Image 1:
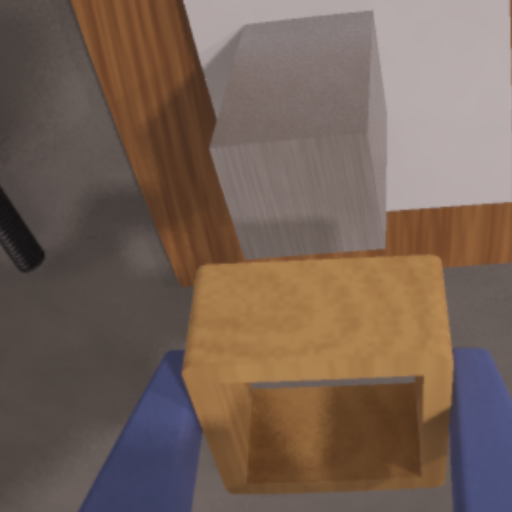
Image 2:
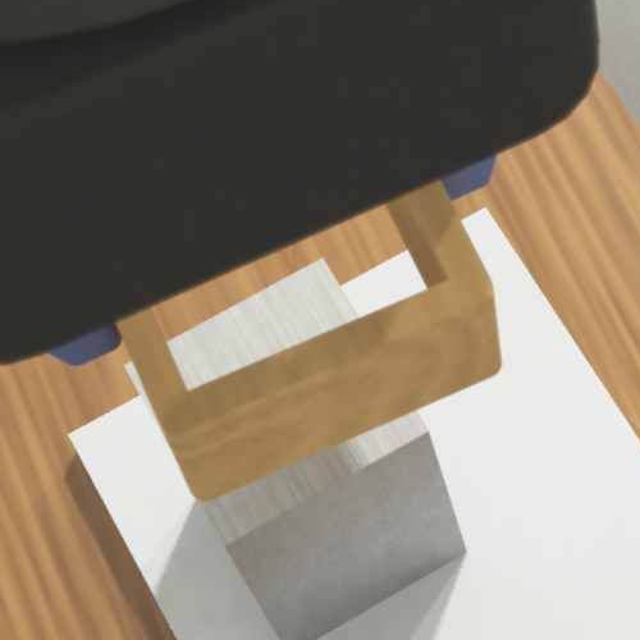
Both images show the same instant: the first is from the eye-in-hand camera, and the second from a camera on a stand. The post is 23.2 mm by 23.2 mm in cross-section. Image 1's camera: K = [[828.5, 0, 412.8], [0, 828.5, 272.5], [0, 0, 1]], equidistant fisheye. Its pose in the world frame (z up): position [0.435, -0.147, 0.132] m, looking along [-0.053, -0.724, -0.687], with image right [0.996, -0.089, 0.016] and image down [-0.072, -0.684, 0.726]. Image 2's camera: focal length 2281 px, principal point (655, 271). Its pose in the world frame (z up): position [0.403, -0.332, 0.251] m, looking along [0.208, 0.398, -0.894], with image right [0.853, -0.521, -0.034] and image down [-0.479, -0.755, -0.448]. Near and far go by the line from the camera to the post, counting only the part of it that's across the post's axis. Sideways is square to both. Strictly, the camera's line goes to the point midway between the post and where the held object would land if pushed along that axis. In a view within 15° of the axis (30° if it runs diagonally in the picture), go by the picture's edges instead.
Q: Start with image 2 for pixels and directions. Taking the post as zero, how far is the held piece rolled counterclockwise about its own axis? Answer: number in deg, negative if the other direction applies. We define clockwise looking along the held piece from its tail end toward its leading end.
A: -5
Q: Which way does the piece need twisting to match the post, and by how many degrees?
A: Counterclockwise, 5°
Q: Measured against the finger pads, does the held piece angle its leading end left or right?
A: left
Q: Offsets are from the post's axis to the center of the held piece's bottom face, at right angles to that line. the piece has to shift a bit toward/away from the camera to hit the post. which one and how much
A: away, 3 mm
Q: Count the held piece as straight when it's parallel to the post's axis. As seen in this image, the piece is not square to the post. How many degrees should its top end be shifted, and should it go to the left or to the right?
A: 3 degrees, to the left
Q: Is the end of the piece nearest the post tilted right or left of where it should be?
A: left
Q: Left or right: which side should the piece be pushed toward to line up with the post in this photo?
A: left
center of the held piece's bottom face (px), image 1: (326, 335)
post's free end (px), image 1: (301, 200)
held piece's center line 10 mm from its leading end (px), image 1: (326, 397)
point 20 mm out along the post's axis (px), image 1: (289, 299)
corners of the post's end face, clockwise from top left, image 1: (209, 148), (367, 132), (385, 248), (244, 259)
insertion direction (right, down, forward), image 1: [-0.02, -0.73, 0.69]
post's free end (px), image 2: (274, 397)
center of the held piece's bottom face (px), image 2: (291, 303)
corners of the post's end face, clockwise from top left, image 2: (123, 365), (322, 257), (428, 430), (223, 546)
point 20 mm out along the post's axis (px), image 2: (236, 313)
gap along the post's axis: 24 mm
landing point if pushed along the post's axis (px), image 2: (332, 404)
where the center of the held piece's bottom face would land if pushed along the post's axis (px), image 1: (335, 216)
